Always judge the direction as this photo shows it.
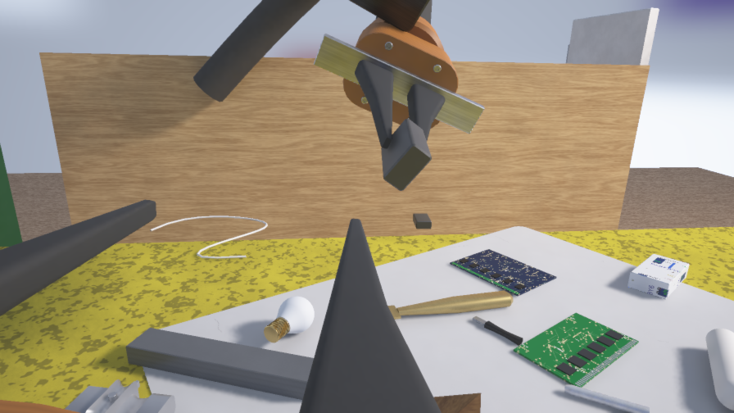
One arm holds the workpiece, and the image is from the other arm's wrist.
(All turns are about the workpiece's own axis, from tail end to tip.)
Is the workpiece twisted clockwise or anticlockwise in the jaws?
clockwise

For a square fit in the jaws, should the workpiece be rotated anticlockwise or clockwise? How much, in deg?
anticlockwise, 14 degrees
